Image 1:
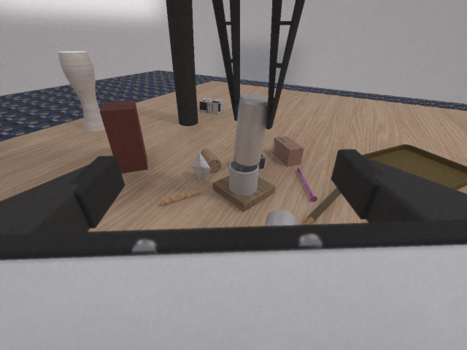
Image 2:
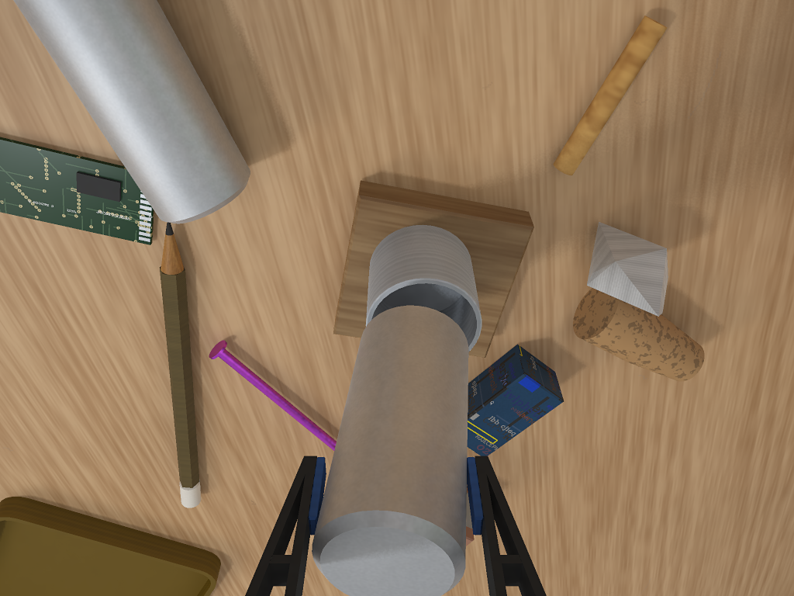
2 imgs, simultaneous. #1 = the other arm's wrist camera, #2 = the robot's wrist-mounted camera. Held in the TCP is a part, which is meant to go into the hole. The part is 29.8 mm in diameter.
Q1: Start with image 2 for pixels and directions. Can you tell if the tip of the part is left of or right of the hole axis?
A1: left
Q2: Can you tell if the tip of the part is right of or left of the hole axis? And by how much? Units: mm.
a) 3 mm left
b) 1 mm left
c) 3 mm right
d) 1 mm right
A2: a
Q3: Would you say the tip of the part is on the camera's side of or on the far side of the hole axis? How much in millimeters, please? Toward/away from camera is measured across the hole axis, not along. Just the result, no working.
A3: 0 mm
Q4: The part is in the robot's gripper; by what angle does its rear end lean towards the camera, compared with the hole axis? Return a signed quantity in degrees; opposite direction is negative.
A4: 1
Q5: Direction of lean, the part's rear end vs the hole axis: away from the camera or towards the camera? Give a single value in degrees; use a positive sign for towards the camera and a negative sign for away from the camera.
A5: 1
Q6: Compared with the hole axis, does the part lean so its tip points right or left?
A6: right
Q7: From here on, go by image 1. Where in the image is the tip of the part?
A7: [246, 159]
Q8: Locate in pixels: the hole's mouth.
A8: [244, 165]
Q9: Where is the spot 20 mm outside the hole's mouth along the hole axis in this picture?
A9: [244, 149]
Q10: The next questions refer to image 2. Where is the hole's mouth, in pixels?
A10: [423, 327]
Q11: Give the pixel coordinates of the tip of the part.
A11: [414, 345]
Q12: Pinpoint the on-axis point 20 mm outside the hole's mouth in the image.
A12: [426, 374]
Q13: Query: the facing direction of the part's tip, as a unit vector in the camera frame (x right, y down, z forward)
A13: [0.10, -0.57, 0.82]
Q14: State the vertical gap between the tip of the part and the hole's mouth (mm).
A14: 8 mm
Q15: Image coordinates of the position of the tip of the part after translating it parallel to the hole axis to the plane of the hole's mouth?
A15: [414, 326]
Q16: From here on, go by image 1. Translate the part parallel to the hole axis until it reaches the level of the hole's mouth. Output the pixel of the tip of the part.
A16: [246, 166]
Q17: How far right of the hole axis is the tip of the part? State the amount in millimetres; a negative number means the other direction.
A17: 2
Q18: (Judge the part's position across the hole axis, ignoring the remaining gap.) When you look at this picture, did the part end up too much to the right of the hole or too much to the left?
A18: right
